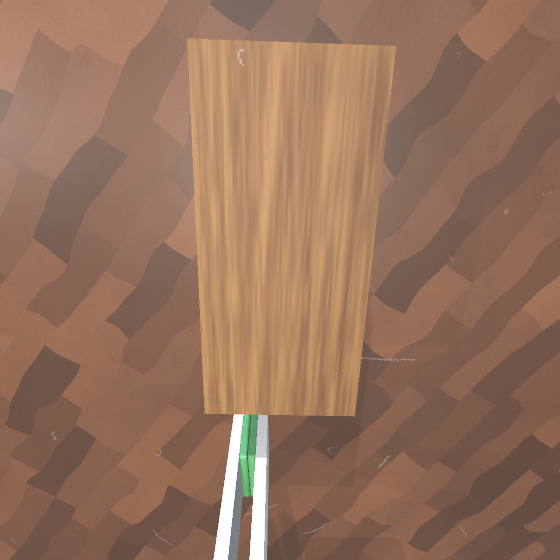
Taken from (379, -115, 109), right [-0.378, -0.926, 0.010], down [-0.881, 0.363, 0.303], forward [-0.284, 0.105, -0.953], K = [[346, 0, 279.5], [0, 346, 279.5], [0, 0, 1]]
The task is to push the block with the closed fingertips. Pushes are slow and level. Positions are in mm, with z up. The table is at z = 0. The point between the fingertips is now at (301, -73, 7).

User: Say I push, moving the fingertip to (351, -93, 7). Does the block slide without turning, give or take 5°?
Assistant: No.

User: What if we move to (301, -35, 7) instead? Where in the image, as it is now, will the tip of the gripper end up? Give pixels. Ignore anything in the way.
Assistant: (158, 462)
